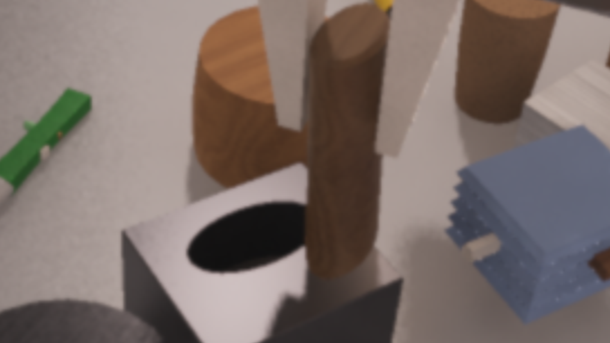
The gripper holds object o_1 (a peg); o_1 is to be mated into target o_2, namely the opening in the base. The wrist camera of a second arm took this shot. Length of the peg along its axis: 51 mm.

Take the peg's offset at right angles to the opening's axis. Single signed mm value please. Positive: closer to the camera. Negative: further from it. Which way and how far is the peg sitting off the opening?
2
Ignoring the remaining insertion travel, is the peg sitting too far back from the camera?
No.
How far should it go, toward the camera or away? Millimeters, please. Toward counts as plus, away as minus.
-2 mm
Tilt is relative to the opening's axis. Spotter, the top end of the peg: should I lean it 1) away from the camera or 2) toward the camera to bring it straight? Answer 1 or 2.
2
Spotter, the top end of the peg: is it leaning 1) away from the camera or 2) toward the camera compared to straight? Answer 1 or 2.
1
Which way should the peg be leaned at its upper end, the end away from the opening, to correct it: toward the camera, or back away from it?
Toward the camera
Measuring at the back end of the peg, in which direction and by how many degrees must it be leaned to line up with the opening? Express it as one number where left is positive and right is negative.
-4°
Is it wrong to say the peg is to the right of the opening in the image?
No
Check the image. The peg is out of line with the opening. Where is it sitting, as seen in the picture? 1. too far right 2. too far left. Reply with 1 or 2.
1
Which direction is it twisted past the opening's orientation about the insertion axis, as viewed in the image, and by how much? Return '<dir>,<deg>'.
counterclockwise,39
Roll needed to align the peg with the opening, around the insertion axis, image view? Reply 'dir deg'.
cw 39
